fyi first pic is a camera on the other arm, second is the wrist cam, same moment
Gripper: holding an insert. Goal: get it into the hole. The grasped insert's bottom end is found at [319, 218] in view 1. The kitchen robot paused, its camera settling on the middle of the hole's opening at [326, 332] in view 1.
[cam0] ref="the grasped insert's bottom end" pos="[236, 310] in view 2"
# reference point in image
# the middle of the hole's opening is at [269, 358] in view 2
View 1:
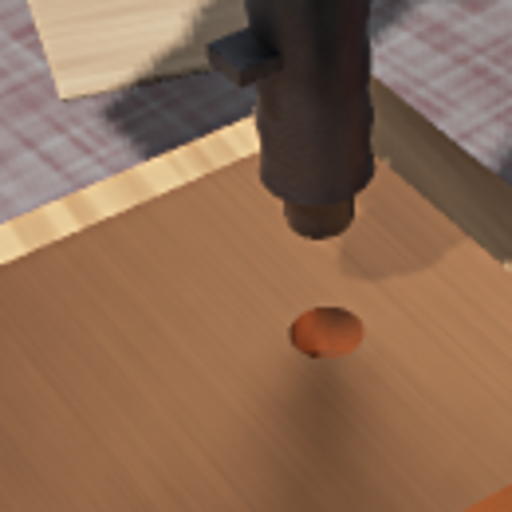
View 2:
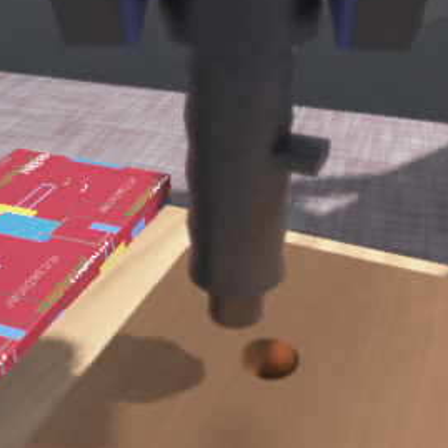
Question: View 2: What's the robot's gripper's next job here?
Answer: Move the insert 5.2 mm right and 4.5 mm to the far side. Then push it straight in.
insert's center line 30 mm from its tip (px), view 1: [307, 3]
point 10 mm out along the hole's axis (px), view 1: [324, 272]
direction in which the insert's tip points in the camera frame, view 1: [0.04, 0.70, 0.72]
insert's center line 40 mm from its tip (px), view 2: [239, 41]
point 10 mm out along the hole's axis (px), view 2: [271, 306]
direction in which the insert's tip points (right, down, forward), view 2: [-0.02, 0.91, 0.42]
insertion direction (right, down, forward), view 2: [-0.02, 0.91, 0.41]
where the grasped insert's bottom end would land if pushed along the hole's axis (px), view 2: [235, 378]
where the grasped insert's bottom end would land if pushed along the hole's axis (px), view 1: [323, 294]
